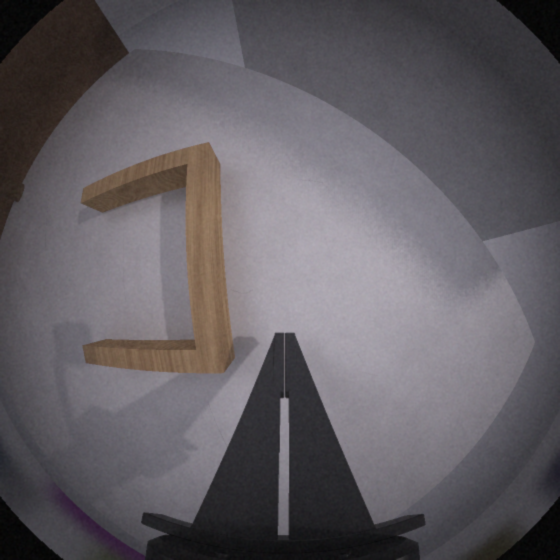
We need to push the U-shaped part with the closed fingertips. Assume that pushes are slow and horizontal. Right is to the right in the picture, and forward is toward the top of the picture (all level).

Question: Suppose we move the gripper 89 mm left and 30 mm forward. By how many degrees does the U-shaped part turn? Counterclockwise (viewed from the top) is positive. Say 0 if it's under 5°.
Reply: -18

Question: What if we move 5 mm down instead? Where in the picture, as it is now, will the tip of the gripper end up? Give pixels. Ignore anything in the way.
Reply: (284, 334)

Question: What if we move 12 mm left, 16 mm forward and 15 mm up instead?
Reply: (263, 313)

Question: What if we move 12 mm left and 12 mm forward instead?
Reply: (265, 317)
